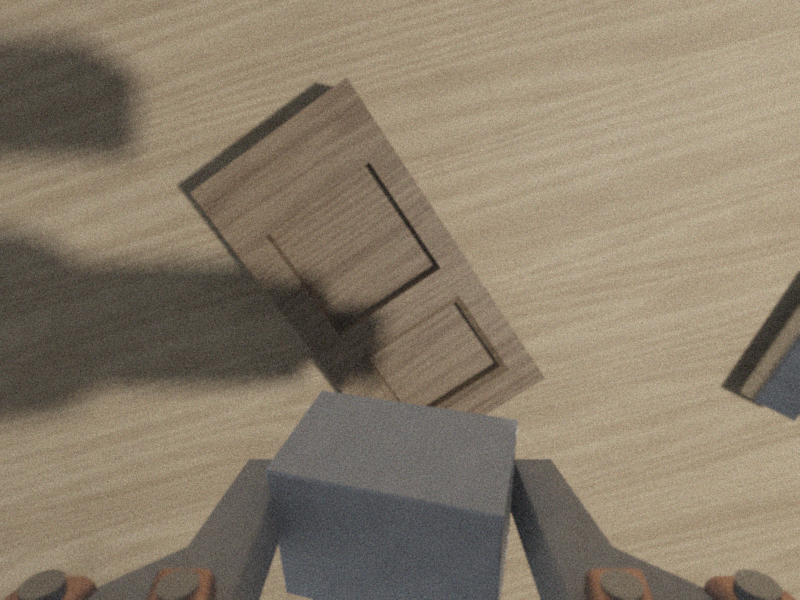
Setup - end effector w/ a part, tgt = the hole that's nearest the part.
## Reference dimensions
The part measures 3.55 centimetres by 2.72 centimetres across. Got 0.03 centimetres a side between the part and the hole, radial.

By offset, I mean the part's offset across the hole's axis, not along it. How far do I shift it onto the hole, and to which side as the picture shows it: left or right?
7.6 mm to the right
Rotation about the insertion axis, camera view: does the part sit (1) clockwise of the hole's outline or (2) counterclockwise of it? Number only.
1
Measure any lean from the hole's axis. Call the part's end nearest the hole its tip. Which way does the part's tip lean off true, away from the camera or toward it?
Toward
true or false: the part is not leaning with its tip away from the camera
true
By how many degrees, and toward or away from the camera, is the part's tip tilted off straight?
9 degrees, toward the camera.
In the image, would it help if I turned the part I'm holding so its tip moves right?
No
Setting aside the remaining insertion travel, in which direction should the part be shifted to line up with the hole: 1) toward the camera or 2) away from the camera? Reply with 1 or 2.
2
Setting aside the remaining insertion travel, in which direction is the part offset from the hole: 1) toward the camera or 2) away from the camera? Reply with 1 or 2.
1
